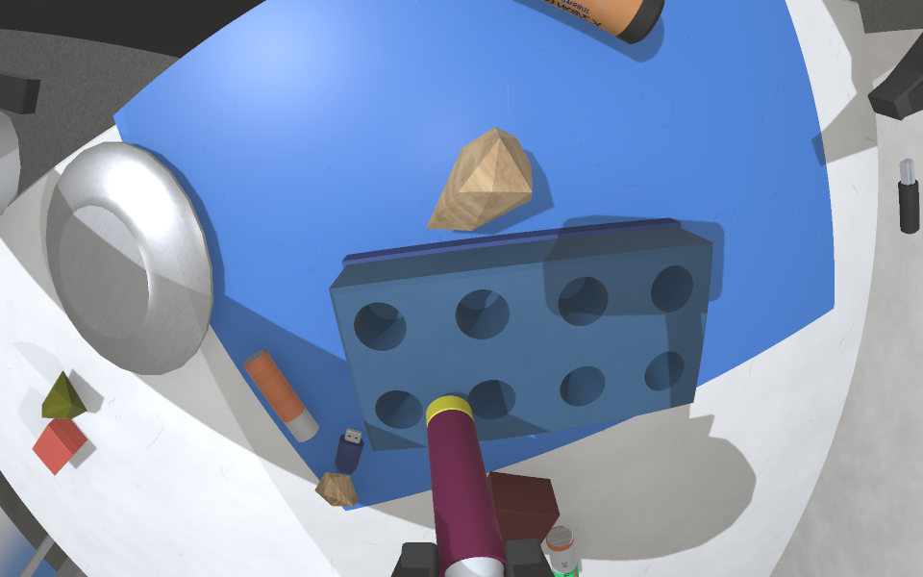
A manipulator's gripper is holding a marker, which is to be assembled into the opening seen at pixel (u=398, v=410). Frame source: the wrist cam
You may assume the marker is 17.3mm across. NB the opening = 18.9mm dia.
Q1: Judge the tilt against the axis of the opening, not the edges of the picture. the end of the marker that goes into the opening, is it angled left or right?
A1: left
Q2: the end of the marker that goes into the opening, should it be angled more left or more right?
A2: right
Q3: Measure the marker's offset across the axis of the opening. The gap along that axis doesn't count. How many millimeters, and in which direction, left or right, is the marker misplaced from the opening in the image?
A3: 19.0 mm, right
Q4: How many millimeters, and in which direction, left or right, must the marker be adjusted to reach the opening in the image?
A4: 19.0 mm, left
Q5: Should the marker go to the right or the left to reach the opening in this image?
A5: The left
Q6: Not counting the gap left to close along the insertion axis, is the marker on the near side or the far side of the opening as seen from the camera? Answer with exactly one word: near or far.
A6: near
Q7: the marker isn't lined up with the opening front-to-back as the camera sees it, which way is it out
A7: forward, toward the camera
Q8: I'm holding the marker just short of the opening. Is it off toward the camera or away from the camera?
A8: It's off toward the camera.
